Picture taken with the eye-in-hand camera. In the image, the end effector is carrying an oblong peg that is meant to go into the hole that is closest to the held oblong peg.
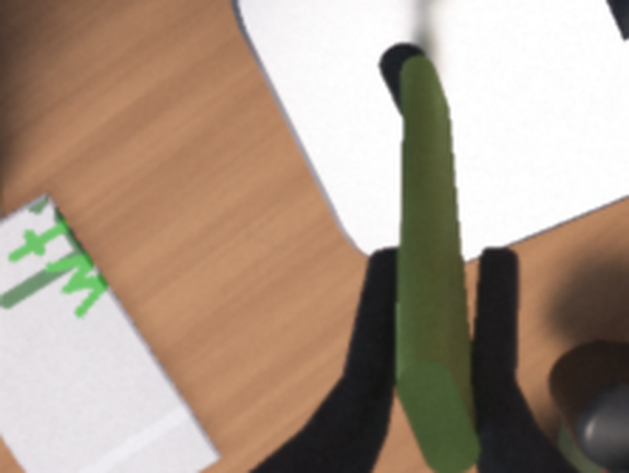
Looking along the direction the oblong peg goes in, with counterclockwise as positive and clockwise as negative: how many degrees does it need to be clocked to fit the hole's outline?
3°
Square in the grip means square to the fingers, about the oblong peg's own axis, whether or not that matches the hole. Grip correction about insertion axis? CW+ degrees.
+20°
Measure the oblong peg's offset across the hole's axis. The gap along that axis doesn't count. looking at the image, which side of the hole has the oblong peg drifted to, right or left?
right
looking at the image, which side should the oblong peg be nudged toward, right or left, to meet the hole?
left
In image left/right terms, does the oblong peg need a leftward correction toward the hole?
Yes
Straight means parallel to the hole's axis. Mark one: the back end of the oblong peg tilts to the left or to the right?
right
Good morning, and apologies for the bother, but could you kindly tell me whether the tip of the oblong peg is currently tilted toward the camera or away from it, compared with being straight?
Away
